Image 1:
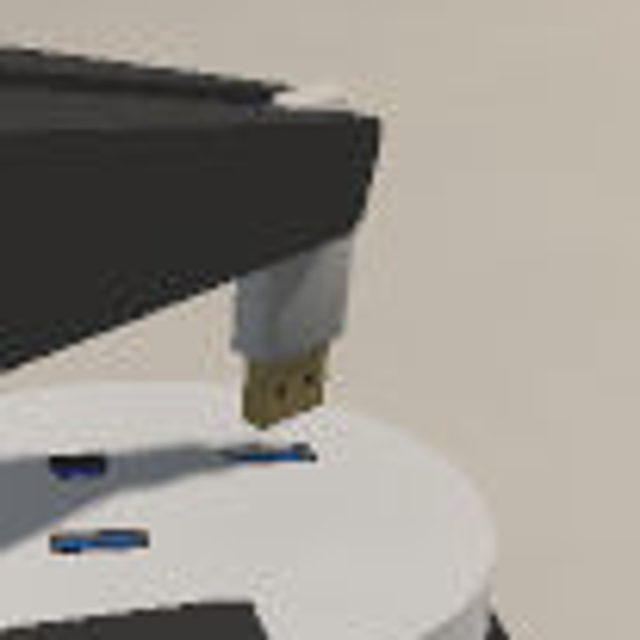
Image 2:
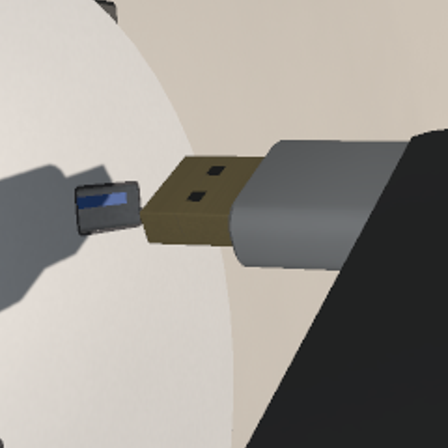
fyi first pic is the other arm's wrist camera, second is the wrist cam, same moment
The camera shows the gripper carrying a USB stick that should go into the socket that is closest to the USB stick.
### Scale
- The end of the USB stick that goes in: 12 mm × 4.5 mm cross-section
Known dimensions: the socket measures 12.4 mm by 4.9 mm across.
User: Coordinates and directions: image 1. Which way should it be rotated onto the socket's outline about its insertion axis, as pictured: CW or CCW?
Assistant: CW

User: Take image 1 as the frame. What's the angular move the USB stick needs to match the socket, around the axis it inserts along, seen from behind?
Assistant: 31 degrees clockwise

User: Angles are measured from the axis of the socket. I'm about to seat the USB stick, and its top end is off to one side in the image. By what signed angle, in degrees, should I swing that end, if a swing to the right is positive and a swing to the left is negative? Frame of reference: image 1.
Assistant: -2°

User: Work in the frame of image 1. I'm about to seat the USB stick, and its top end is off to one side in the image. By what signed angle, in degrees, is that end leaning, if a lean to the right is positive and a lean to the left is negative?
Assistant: 2°

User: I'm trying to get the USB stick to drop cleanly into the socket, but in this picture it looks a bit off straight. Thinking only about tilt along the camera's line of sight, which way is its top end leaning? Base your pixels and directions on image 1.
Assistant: Toward the camera

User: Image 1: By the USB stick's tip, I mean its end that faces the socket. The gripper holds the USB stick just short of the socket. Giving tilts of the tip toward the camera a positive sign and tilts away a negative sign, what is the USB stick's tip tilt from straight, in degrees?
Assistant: -8°

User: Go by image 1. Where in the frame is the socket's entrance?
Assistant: [269, 454]

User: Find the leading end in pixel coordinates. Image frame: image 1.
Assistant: [281, 412]

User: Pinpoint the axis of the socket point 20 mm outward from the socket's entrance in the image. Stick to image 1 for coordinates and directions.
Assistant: [274, 327]

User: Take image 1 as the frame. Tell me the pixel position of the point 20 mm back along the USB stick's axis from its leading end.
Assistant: [293, 290]

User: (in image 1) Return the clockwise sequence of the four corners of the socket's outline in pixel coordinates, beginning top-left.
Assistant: [224, 450], [307, 445], [314, 459], [230, 464]

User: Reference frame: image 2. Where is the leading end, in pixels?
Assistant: [166, 198]

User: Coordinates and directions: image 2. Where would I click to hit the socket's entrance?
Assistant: [109, 207]

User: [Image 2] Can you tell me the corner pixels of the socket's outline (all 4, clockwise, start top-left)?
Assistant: [76, 189], [137, 183], [140, 223], [80, 233]

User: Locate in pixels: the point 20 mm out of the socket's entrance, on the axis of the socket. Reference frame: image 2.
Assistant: [264, 187]

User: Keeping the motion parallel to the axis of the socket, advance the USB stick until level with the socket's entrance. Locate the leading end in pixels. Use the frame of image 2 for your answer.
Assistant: [117, 204]

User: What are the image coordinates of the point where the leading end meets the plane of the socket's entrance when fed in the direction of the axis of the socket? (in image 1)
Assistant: [280, 453]
